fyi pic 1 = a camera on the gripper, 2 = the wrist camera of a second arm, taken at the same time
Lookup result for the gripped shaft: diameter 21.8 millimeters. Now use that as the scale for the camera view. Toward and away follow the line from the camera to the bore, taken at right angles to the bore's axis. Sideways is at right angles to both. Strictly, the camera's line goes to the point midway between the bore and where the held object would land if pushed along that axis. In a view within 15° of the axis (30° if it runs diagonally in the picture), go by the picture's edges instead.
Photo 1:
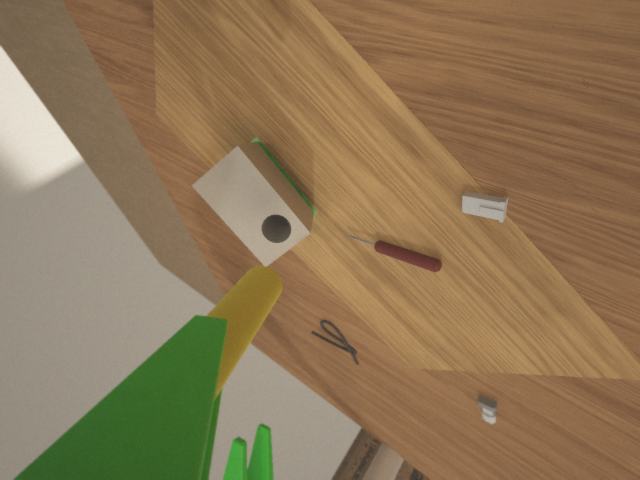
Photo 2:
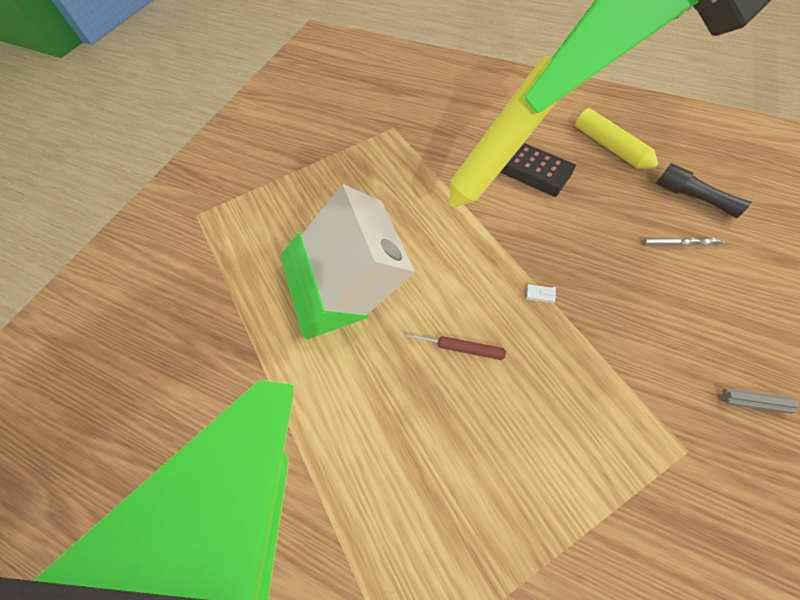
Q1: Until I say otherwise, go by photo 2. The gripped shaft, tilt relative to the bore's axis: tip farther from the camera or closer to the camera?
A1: Farther
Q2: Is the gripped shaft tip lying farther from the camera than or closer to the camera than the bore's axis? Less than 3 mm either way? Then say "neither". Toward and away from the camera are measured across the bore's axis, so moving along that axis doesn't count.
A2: Closer
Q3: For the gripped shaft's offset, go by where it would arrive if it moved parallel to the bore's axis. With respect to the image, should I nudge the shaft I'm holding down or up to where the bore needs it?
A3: up
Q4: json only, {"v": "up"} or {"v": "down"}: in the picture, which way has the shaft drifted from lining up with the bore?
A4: {"v": "down"}
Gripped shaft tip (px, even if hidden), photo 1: (270, 274)
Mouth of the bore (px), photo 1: (276, 228)
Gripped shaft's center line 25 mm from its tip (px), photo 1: (255, 294)
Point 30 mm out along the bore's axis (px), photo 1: (269, 242)
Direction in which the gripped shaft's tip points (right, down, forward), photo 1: [0.17, -0.31, 0.94]
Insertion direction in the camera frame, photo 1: [0.01, -0.32, 0.95]
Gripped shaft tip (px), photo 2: (452, 205)
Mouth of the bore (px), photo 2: (391, 249)
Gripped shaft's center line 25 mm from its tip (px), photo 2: (475, 175)
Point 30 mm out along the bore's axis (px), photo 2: (417, 224)
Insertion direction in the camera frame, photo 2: [-0.66, 0.56, 0.51]
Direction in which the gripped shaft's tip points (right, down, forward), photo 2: [-0.53, 0.65, 0.55]
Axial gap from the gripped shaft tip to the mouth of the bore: 60.7 mm
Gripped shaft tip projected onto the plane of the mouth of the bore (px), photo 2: (394, 259)
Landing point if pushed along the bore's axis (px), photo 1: (283, 241)
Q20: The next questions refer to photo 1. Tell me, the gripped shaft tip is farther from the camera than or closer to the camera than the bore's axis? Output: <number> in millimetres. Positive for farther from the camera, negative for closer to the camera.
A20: 6.5
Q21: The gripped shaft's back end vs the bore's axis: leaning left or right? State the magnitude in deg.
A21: 8.1 deg left
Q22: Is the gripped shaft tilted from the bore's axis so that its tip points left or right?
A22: Right
